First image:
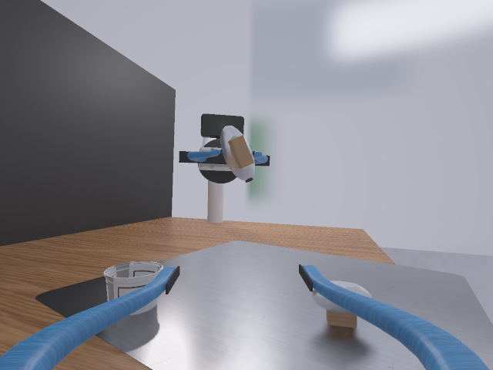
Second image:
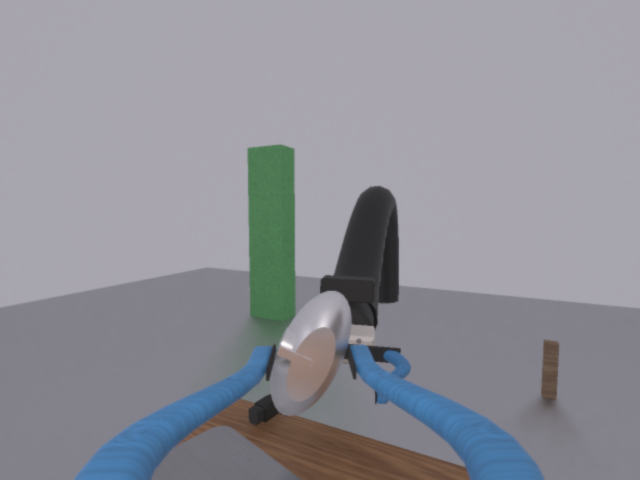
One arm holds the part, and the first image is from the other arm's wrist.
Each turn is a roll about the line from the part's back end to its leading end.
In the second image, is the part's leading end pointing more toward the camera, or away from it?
away

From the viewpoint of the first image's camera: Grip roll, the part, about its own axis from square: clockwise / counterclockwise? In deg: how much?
counterclockwise, 25 deg
